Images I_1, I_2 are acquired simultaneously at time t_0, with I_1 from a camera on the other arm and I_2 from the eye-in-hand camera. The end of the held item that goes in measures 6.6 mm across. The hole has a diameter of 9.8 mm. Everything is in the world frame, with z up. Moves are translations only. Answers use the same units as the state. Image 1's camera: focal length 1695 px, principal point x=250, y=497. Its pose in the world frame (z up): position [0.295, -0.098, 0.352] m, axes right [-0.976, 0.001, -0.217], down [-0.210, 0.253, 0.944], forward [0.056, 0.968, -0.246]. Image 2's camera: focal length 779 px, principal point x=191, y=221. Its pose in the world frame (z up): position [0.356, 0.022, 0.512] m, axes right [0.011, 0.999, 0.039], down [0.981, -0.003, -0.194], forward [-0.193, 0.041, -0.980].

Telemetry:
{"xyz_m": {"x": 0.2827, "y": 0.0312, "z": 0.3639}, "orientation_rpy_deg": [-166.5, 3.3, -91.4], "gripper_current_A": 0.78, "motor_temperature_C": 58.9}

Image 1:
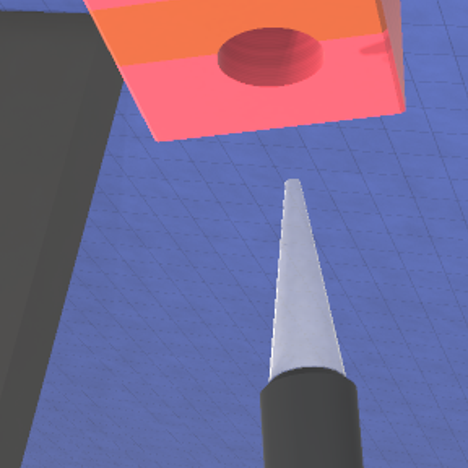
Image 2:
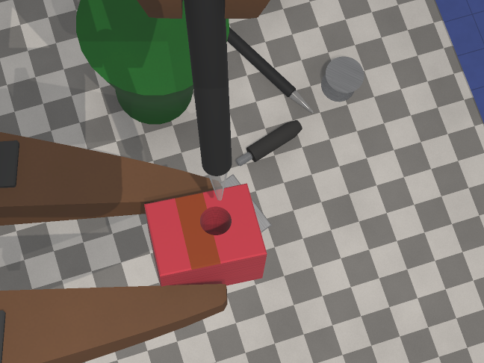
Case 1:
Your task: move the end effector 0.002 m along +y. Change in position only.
{"x": 0.0000, "y": 0.0020, "z": 0.0000}

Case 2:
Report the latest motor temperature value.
58.9 C
